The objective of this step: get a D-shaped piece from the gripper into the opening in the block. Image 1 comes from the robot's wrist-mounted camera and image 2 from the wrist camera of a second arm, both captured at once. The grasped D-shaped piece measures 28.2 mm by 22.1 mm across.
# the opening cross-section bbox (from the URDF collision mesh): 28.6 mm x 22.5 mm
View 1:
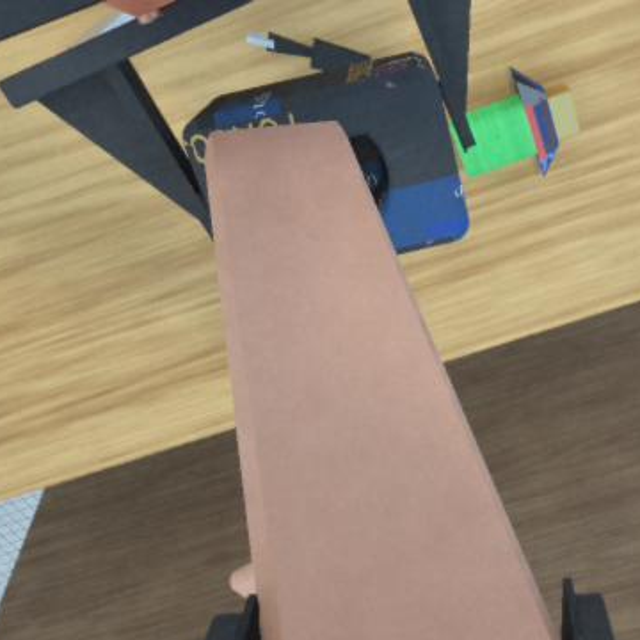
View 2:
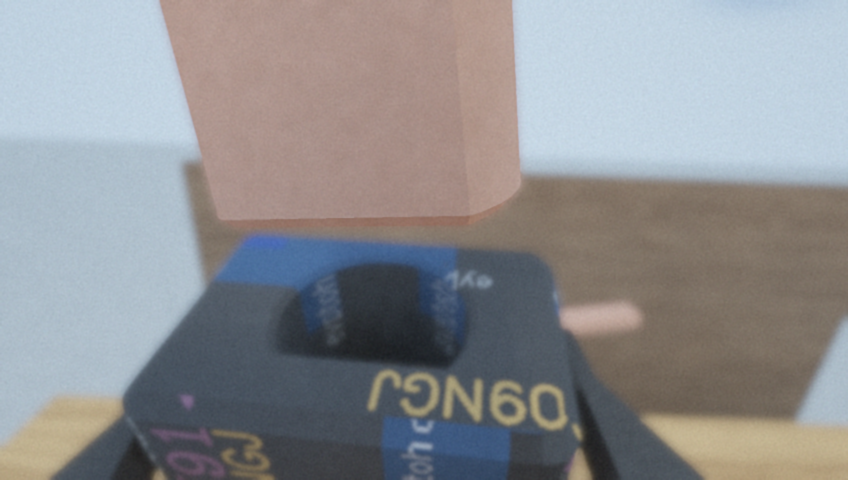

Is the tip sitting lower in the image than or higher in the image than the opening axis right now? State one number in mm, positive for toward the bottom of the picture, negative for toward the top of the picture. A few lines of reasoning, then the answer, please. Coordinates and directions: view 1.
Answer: Tip at (280, 163), opening at (326, 182)
Gap along the axis ≈ 25.2 mm
Pushed straight in, it lands at (292, 138)
Its miss has a component of 45.4 px toward the top of the picture
Scale that way ≈ 4.58 px/mm
Offset = 45.4 / 4.58 = 9.9 mm
=> -9.9
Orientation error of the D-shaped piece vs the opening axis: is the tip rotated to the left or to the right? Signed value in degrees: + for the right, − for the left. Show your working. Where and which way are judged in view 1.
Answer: Tip at (280, 163)
50 mm back along its center line: (318, 303)
If it were straight, that would be at (244, 242)
The difference has a component of 62.2 px to the right
At about 6.88 px/mm, that's 62.2 / 6.88 = 9.0 mm
Its tail end leans asin(9.0 / 50) = 10° that way, so its tip points to the left
=> -10
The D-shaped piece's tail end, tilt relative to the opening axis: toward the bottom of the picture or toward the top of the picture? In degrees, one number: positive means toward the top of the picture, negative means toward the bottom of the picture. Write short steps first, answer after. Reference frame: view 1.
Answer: Tip at (280, 163)
50 mm back along its center line: (318, 303)
If it were straight, that would be at (244, 242)
The difference has a component of 69.0 px toward the bottom of the picture
At about 6.5 px/mm, that's 69.0 / 6.5 = 10.6 mm
Its tail end leans asin(10.6 / 50) = 12° that way, so its tip points toward the top of the picture
=> -12
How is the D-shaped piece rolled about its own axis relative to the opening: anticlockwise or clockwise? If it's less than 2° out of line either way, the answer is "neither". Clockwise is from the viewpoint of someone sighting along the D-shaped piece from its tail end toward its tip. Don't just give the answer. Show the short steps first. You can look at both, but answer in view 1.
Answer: Across its tip, its midline runs from (212, 170) to (345, 157)
Matched to the opening, that would run from (216, 181) to (343, 146)
So it's rolled about 10° clockwise
=> Clockwise
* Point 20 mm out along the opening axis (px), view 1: (321, 206)
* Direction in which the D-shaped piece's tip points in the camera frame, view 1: [-0.31, -0.65, 0.69]
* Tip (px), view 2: (374, 204)
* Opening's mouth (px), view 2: (373, 314)
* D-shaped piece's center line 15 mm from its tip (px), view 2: (348, 37)
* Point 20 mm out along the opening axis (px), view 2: (361, 195)
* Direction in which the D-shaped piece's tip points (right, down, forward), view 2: [0.11, 0.94, 0.33]
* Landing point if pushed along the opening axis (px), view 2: (388, 376)
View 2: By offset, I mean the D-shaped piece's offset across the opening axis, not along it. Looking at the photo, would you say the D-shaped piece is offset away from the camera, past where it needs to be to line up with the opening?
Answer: No
